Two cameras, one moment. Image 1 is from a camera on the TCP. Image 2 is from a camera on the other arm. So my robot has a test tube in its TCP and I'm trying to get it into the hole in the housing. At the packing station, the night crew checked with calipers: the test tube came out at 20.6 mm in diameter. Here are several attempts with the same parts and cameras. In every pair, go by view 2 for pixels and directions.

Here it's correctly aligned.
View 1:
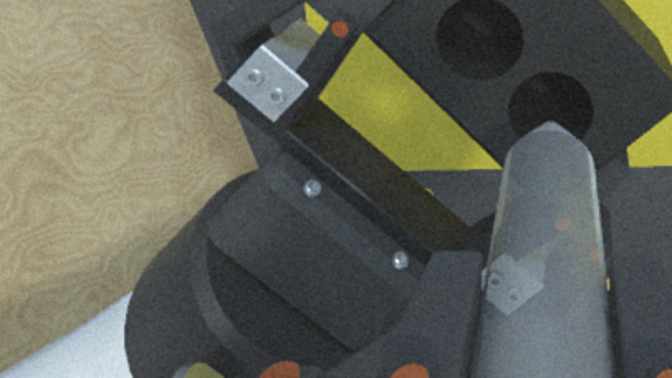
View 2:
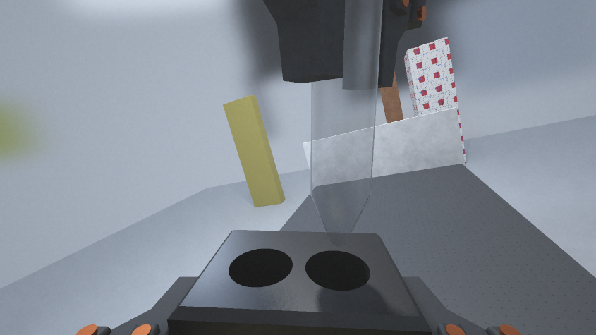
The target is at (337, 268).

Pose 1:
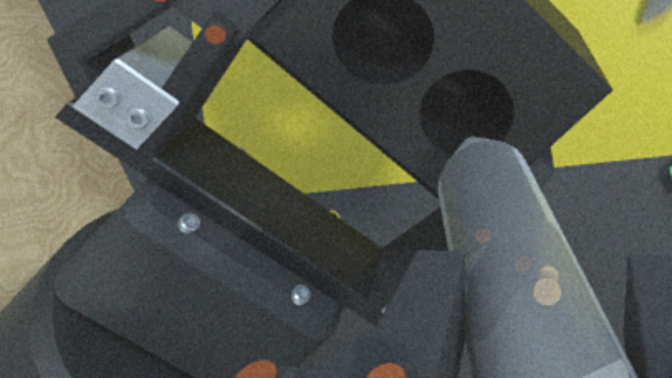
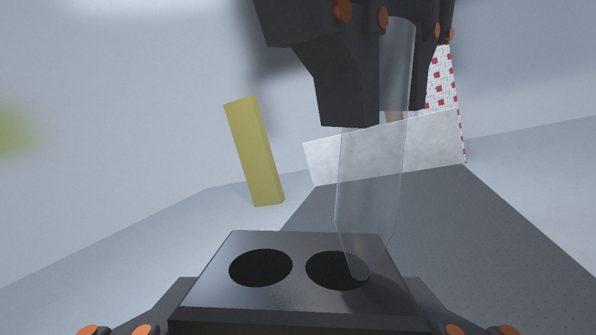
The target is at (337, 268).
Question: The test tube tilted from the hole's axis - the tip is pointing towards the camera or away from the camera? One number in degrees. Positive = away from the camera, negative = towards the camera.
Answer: -9

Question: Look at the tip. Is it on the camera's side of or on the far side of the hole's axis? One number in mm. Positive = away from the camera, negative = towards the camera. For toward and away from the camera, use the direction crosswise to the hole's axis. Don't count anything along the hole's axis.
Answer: -4

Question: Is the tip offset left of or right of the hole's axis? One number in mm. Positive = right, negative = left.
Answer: 8

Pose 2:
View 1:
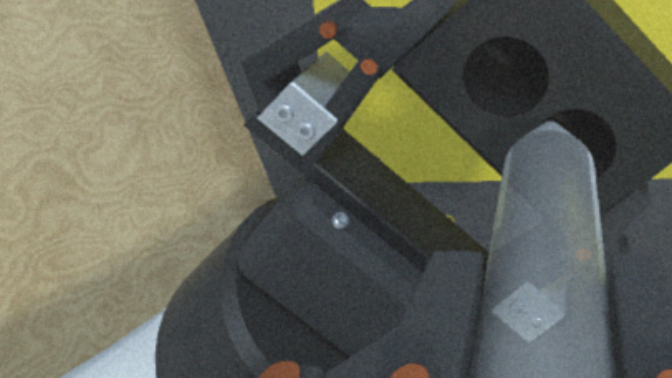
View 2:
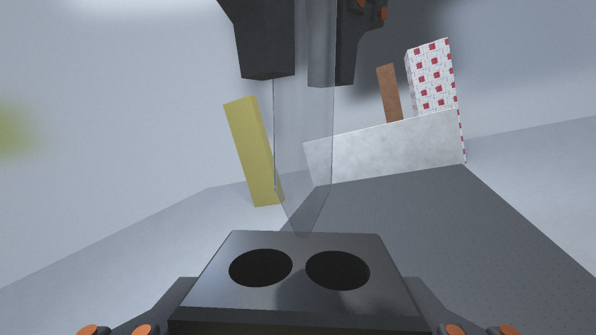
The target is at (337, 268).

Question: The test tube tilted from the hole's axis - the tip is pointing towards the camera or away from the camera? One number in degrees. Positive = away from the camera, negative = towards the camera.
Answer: 0

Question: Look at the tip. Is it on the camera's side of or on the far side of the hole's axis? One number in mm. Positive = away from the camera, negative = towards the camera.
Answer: 2

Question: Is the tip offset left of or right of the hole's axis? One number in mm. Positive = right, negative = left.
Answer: -13

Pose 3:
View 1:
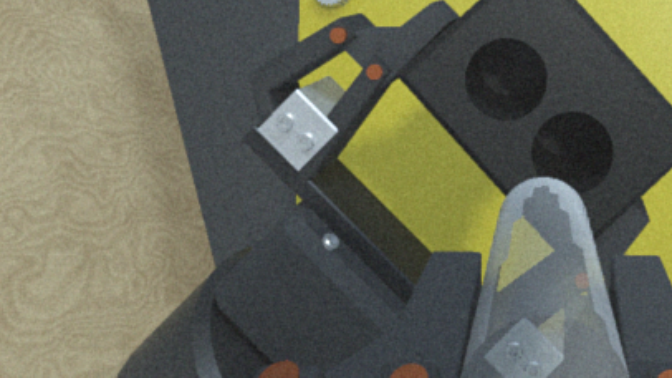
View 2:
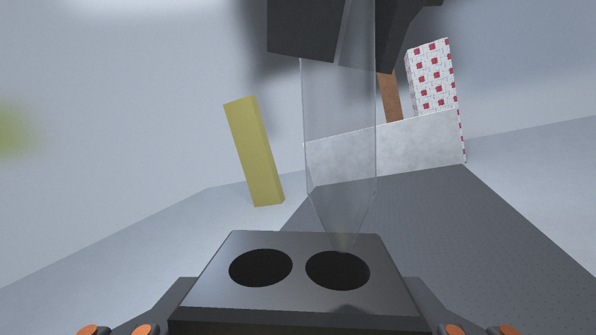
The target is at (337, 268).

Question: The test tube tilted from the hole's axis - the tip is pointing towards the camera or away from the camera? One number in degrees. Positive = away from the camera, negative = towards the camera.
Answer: -3

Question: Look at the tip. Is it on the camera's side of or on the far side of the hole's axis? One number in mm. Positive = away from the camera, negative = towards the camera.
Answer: -12

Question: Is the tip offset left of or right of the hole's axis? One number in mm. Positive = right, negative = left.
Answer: 2

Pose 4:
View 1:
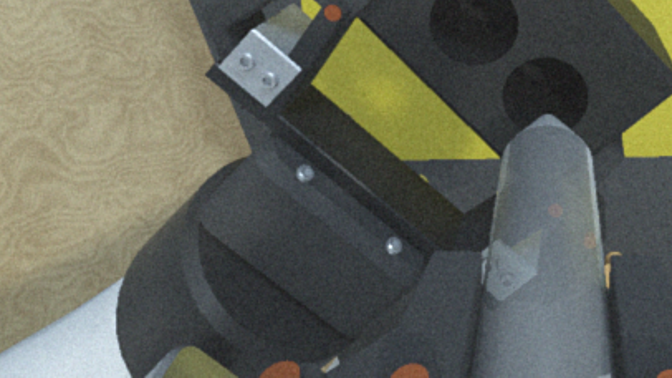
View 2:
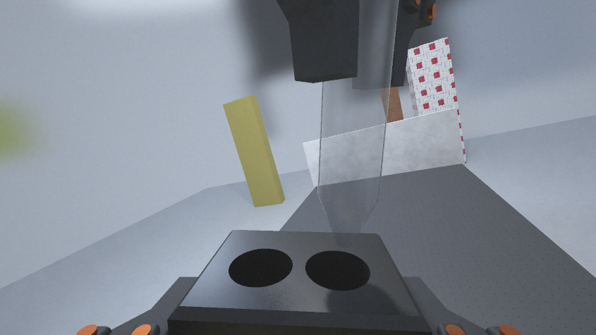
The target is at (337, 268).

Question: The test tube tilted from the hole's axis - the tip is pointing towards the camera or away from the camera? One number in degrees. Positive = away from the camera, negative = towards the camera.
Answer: 1

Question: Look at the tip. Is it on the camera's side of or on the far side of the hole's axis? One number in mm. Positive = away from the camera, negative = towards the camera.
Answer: -1

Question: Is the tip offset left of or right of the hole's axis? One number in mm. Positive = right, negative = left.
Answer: 2
